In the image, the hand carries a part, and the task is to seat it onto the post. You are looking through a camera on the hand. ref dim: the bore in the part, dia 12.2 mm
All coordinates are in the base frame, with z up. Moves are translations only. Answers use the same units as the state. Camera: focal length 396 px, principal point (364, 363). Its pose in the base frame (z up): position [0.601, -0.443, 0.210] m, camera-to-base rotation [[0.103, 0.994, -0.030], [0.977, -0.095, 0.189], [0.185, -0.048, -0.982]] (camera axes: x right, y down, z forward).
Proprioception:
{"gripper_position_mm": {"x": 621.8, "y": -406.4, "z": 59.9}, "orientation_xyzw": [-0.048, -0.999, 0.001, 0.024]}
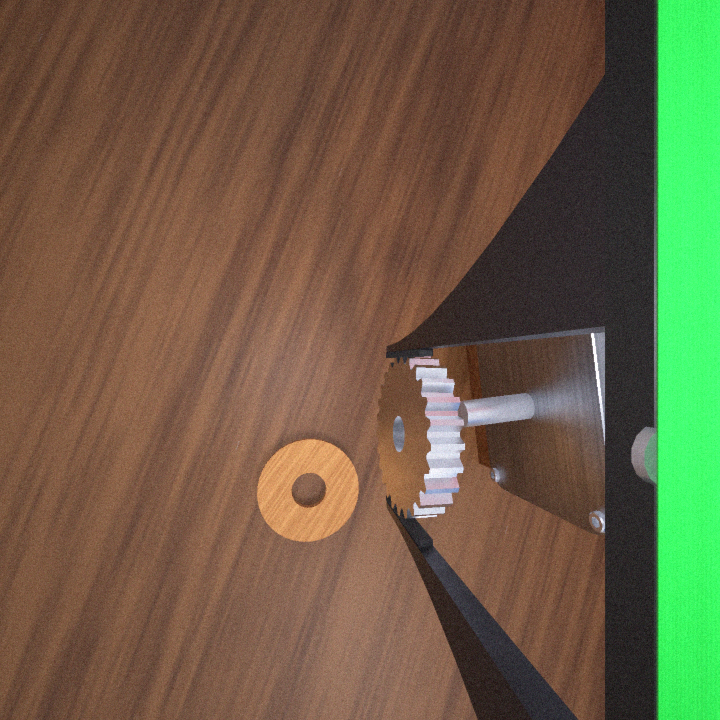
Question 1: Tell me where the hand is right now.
{"x": 621.8, "y": -406.4, "z": 59.9}
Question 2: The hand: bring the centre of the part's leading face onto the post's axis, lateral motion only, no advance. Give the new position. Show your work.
Now at {"x": 621.8, "y": -406.4, "z": 59.9}
Move by {"x": -5.1, "y": 0.0, "z": 0.1}
x: 621.8 - 5.1 = 616.7
y: -406.4 + 0.0 = -406.4
z: 59.9 + 0.1 = 60.0
Answer: {"x": 616.7, "y": -406.4, "z": 60.0}
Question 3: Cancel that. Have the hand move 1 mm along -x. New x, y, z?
{"x": 620.8, "y": -406.4, "z": 59.9}
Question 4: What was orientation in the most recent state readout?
[-0.048, -0.999, 0.001, 0.024]
